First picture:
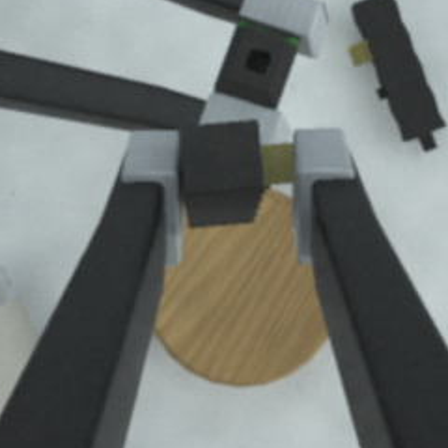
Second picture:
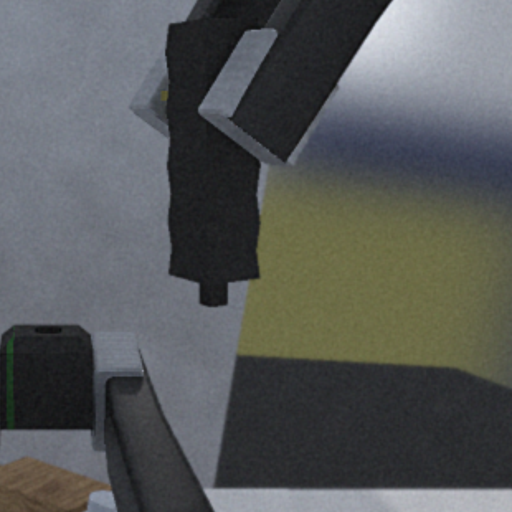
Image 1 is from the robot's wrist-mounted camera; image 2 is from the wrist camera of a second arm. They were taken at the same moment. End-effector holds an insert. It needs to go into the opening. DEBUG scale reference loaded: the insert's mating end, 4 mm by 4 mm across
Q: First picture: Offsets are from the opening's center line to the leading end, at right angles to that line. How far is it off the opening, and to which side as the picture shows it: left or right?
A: 7.6 mm to the left
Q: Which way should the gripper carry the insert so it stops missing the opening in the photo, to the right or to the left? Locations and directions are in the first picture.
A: It should carry it to the right.
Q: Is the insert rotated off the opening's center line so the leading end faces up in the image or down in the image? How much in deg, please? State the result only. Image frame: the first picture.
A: 2 degrees down
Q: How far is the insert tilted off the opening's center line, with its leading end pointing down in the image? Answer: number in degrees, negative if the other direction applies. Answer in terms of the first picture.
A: 2
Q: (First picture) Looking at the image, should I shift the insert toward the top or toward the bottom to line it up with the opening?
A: Shift it toward the top of the image.
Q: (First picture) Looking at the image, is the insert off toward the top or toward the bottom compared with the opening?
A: It's off toward the bottom of the image.
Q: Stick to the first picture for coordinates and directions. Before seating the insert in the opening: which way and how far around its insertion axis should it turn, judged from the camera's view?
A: clockwise 25°
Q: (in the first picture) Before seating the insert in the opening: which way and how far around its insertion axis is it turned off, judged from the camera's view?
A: counterclockwise 25°
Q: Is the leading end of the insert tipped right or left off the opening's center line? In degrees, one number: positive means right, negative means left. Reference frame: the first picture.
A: -1
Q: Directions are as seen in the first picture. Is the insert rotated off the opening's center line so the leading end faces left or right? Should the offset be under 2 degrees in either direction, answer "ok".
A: ok
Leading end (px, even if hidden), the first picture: [219, 200]
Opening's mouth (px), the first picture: [257, 60]
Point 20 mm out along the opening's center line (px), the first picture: [260, 35]
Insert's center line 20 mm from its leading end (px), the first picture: [220, 184]
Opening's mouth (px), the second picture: [48, 329]
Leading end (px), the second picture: [213, 304]
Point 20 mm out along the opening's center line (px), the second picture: [48, 215]
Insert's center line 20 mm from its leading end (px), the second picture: [212, 191]
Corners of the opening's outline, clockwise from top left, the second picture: [35, 326], [61, 326], [62, 333], [35, 333]
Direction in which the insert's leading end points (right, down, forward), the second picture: [0.03, 0.98, 0.17]
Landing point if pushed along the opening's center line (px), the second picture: [212, 326]
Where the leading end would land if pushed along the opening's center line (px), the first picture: [219, 202]
